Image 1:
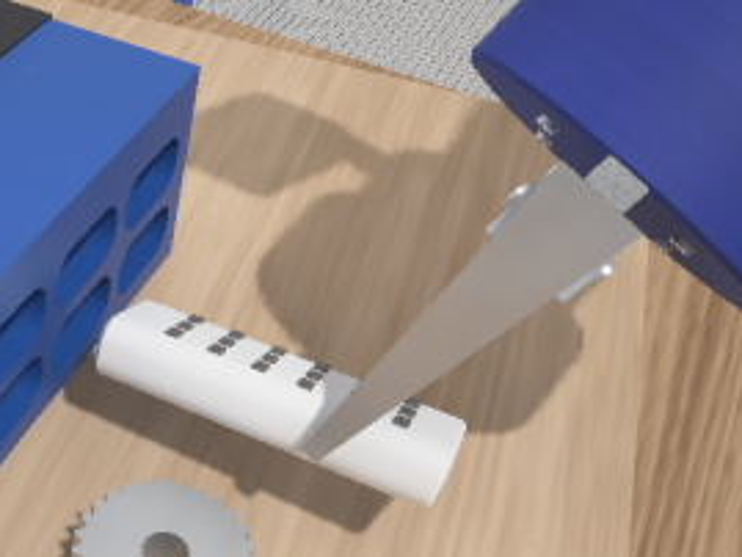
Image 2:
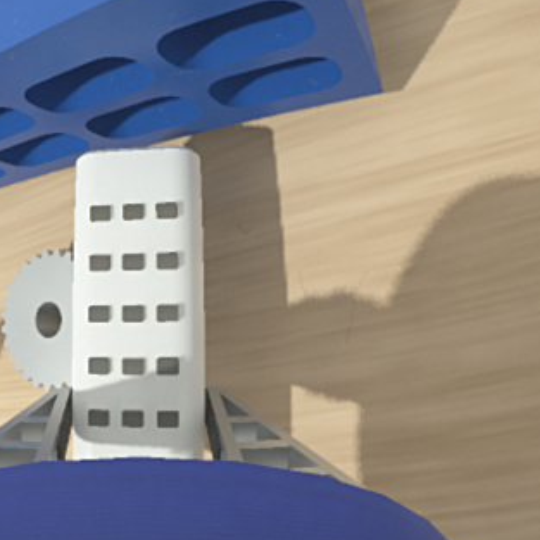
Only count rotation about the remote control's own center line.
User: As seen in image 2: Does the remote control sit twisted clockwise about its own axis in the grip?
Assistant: No
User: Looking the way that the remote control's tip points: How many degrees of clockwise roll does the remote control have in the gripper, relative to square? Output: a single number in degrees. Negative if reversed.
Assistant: -9
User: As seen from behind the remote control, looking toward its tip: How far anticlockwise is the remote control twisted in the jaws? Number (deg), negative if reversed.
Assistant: +9
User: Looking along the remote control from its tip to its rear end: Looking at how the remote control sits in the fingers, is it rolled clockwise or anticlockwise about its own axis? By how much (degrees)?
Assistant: 9° clockwise
